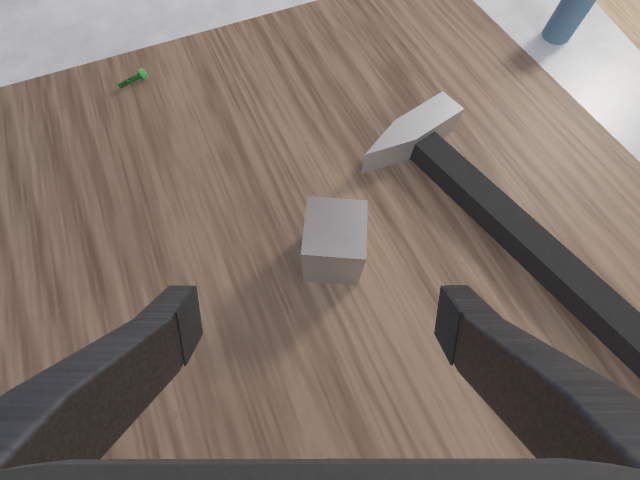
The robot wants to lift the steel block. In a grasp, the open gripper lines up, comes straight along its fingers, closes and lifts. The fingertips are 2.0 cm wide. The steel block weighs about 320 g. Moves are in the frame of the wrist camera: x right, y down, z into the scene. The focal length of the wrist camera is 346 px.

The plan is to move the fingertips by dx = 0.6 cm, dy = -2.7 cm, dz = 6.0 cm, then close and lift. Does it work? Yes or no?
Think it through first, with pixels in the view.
Open fingertips: (251, 235) and (410, 235)
Their height above the table: 2.9 cm
Way in: clear.
The fingers overlap it by 2.1 cm from their tips.
Width at the pads: 3.1 cm
Once gripped, the pads press on it head-on.
Weight: about 320 g
Center of mass: (333, 243)
The pads can hold that.
Answer: Yes

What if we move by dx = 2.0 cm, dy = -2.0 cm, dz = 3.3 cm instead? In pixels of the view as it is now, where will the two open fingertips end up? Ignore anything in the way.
(271, 251) and (457, 251)
